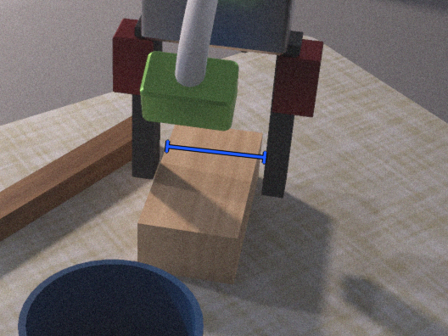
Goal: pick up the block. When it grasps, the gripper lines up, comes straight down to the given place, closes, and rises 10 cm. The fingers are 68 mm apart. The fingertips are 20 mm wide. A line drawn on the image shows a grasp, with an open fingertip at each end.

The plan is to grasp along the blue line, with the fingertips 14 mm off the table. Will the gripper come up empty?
No
